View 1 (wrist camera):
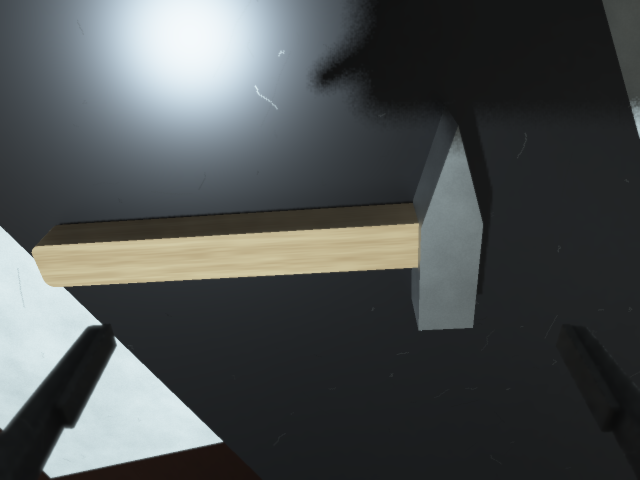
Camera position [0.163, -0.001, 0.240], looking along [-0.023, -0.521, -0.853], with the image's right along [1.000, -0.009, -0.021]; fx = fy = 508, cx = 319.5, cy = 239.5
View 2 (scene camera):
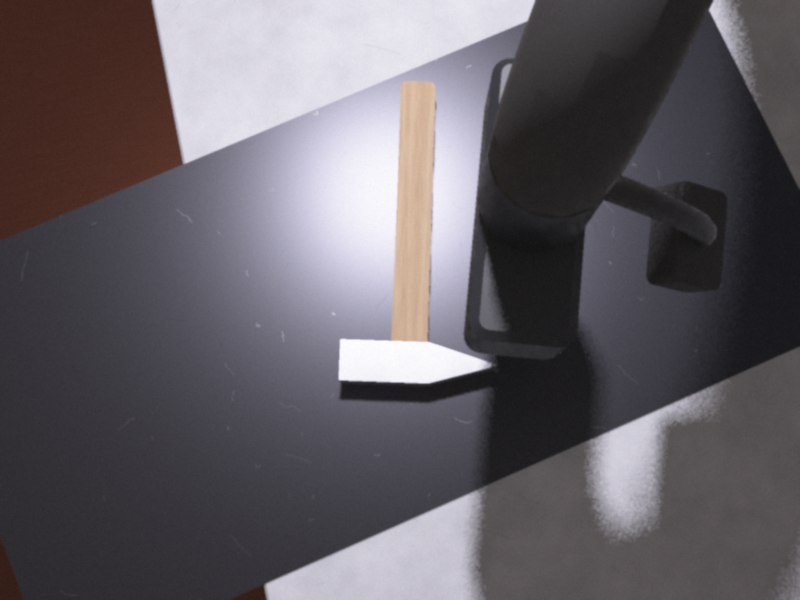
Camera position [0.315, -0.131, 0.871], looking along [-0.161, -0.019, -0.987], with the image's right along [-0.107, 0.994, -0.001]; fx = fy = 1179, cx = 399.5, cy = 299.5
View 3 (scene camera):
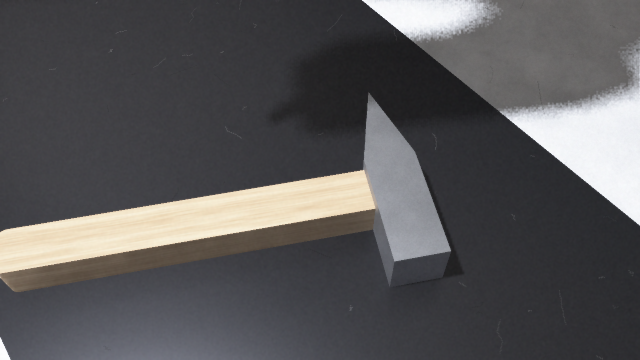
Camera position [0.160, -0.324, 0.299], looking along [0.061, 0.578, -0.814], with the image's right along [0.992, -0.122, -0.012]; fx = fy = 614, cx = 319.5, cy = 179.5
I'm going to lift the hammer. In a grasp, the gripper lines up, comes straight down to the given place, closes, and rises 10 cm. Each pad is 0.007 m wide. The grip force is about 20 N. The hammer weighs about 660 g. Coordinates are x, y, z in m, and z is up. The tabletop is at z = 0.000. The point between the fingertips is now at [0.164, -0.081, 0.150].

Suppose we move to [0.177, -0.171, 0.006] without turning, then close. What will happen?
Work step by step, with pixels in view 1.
Open fingertips: [264, 281] and [446, 281]
Their height above the table: 0.006 m
Way in: a finger hits the hammer at [458, 301].
Answer: A finger hits the hammer on the way in.

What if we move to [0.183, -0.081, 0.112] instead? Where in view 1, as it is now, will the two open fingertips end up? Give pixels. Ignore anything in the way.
[223, 245] and [572, 244]
